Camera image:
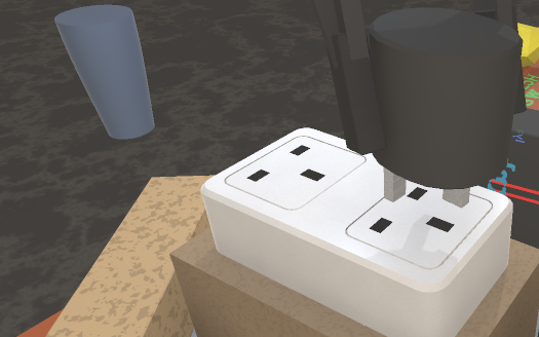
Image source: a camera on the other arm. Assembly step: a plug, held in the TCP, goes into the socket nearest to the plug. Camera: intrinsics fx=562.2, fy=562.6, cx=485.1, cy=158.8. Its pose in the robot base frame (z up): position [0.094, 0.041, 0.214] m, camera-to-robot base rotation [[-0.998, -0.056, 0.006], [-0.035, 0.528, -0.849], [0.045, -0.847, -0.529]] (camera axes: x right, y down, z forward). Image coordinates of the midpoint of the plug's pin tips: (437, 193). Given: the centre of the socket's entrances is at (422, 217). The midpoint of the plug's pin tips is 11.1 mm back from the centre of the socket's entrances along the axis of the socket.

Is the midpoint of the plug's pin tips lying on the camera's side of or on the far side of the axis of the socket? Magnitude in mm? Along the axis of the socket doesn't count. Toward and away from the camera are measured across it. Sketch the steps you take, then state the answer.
Tip at (437, 193), socket at (422, 217)
Gap along the axis ≈ 11.1 mm
Pushed straight in, it lands at (437, 219)
Its miss has a component of 2.5 px towards the camera
Scale that way ≈ 1.77 px/mm
Offset = 2.5 / 1.77 = 1.4 mm
=> 1.4 mm to the camera's side

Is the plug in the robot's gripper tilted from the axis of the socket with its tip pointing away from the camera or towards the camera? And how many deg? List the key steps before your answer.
If it were straight, the plug would be seen about 54° from end-on
It's seen about 55° from end-on
Its back end leans 55 - 54 = 1° away from the camera, so its tip points towards the camera
=> 1° towards

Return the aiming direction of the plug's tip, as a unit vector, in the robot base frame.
[0.04, 0.01, -1.00]

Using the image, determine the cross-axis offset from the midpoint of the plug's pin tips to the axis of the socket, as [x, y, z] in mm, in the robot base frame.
[5.6, -0.7, 0.0]

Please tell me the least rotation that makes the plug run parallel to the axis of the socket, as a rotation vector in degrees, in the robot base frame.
[-1, 3, 0]

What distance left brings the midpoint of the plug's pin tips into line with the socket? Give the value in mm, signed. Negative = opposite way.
+5.5

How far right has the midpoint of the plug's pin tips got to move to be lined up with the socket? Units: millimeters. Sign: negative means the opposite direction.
-5.5

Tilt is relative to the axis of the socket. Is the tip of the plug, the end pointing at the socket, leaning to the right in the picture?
No

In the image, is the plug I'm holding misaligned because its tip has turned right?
No

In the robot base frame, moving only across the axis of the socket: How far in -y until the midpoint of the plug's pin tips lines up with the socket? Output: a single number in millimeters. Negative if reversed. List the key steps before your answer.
Move right ≈ -5.5 mm, along [-0.99, -0.12, 0.00]
Move away from the camera ≈ 1.4 mm, along [0.12, -0.99, 0.00]
y: -5.5 × -0.12 + 1.4 × -0.99 = -0.7 mm
=> +0.7

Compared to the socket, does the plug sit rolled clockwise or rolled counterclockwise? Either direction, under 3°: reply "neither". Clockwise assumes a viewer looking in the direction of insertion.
clockwise

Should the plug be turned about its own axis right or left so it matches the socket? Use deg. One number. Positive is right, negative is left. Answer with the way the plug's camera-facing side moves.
+5
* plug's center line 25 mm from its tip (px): (441, 128)
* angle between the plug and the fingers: 19°
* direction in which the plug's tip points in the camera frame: [-0.09, 0.85, 0.52]
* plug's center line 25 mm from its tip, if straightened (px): (437, 129)
